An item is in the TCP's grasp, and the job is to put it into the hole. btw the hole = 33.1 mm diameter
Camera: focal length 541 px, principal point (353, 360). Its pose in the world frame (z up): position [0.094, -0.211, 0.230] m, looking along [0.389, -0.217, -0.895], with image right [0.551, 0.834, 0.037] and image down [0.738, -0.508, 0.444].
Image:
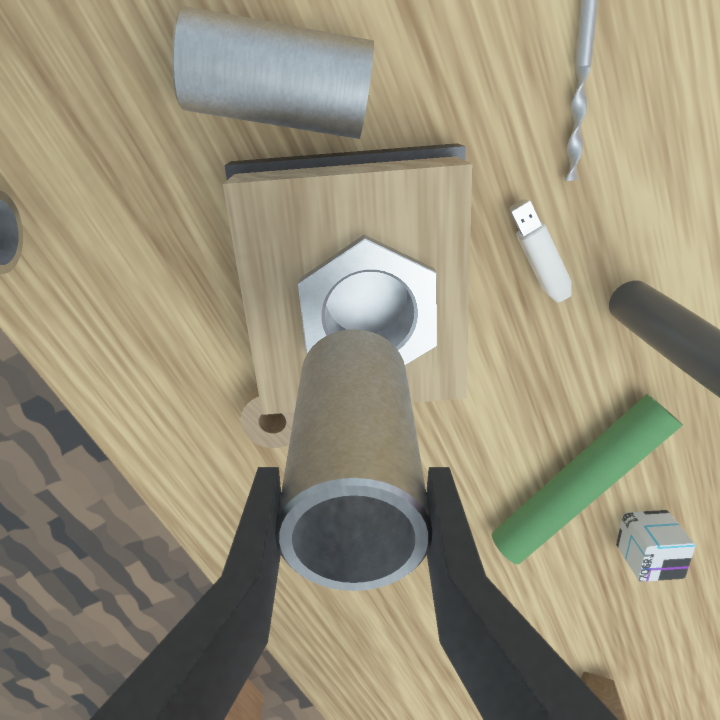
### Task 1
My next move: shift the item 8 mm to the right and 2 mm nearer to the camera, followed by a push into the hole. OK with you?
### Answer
No. Tilt the item's rear end 2° to the right and 3° nearer to the camera, pivoting on its tip. Then make that move, and guide it straight in.

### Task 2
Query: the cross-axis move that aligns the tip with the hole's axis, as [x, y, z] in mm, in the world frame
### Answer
[1.4, 8.0, 0.0]

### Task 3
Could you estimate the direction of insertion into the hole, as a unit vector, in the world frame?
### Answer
[0.00, 0.00, -1.00]

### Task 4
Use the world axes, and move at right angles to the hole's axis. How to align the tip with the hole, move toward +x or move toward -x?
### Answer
+x
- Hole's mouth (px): (369, 316)
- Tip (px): (353, 376)
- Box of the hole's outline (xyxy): [324, 272, 414, 356]
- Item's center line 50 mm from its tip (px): (353, 493)
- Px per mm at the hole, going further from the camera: 2.5
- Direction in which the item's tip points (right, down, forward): [0.00, -0.49, 0.87]
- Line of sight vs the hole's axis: 22°
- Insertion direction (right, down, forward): [-0.04, -0.44, 0.90]
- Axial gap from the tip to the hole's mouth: 41 mm
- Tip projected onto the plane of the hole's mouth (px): (349, 324)
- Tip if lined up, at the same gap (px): (378, 366)
